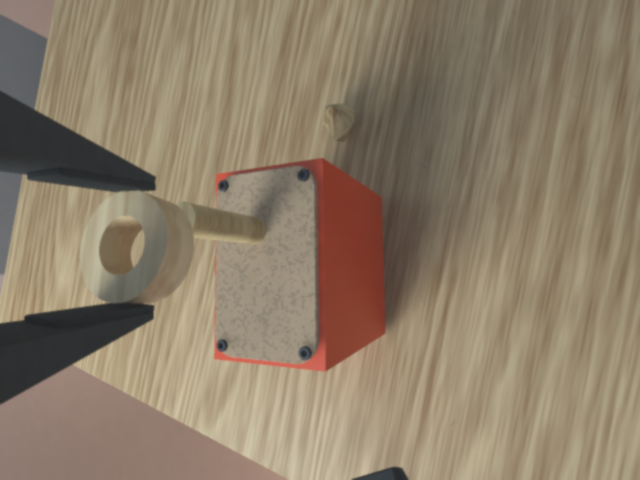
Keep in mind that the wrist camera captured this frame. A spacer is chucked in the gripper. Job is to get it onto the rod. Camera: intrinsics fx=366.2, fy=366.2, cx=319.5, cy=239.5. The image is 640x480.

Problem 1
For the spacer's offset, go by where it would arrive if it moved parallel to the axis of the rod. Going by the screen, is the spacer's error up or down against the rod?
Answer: The error is down on the screen.

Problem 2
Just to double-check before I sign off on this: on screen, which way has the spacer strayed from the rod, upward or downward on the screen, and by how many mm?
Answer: Downward, 13 mm

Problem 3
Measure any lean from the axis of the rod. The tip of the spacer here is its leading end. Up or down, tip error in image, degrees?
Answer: Down 6.1°

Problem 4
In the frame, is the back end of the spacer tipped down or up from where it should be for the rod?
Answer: up

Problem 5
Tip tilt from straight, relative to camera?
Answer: 3.5° away from the camera.

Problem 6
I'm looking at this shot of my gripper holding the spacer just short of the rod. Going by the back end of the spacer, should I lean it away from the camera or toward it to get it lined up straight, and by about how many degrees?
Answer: Away from the camera, 3.5°

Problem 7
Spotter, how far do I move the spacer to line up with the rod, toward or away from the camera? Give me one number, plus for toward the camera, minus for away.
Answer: -3 mm
